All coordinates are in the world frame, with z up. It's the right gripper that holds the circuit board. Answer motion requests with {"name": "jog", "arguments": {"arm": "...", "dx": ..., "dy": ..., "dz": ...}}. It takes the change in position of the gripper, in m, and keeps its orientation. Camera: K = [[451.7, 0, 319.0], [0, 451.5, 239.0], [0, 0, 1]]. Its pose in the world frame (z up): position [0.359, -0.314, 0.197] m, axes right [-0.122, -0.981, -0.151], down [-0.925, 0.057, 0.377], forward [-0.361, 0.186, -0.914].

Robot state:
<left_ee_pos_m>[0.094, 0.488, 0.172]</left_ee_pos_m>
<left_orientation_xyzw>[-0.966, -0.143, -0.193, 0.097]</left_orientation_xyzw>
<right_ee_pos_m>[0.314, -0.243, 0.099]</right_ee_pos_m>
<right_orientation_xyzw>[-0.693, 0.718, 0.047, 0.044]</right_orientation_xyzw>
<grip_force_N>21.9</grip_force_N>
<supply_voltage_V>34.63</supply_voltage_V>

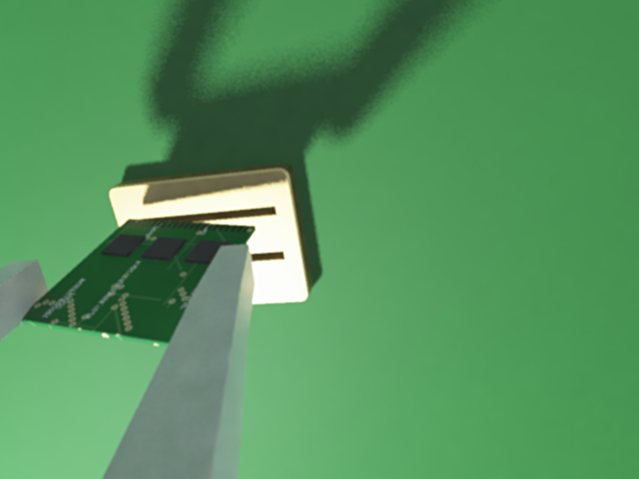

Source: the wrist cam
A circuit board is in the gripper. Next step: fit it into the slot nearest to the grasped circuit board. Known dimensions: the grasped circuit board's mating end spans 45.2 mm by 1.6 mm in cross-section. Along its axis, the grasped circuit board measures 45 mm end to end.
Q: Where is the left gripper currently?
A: [0.094, 0.488, 0.172]
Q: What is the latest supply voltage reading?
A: 34.63 V
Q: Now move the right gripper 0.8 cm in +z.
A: {"name": "jog", "arguments": {"arm": "right", "dx": 0.000, "dy": 0.000, "dz": 0.008}}
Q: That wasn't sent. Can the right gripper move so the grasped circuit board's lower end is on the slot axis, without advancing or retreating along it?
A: {"name": "jog", "arguments": {"arm": "right", "dx": -0.001, "dy": -0.002, "dz": 0.000}}
